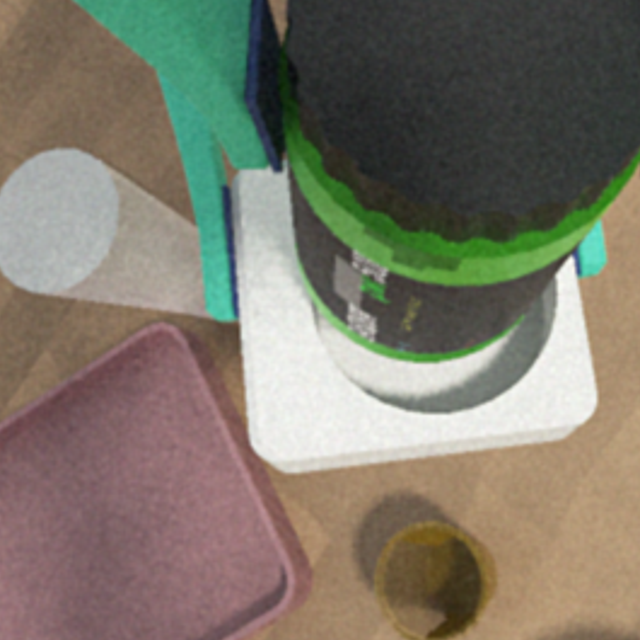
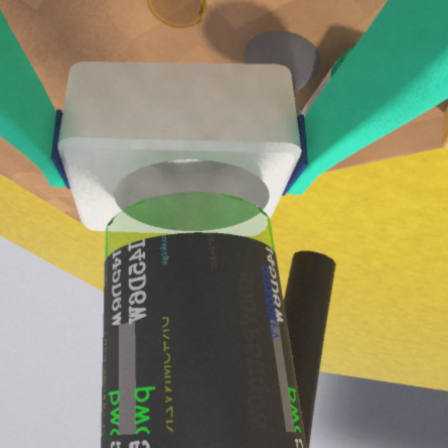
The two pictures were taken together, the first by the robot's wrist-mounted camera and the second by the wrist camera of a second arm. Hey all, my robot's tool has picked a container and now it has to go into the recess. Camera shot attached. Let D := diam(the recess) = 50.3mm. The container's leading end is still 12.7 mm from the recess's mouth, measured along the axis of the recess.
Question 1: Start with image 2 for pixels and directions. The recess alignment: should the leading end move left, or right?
Right

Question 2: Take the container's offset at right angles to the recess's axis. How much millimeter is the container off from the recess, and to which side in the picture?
1.2 mm to the left

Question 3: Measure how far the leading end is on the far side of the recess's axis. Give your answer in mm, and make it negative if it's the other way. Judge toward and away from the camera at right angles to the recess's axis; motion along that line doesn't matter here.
-7.3

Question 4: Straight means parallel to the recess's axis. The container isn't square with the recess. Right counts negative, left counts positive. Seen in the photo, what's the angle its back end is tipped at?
-4°

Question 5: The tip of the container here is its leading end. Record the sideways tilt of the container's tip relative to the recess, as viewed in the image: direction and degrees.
Left, 4°
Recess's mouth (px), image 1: [433, 288]
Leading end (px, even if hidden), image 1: [422, 238]
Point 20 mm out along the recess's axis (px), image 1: [435, 263]
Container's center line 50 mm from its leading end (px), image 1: [446, 151]
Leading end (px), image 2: [186, 226]
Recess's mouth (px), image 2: [190, 200]
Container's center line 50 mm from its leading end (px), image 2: [199, 409]
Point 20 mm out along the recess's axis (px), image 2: [190, 258]
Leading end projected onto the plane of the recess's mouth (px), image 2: [186, 189]
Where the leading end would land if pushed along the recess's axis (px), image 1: [421, 254]
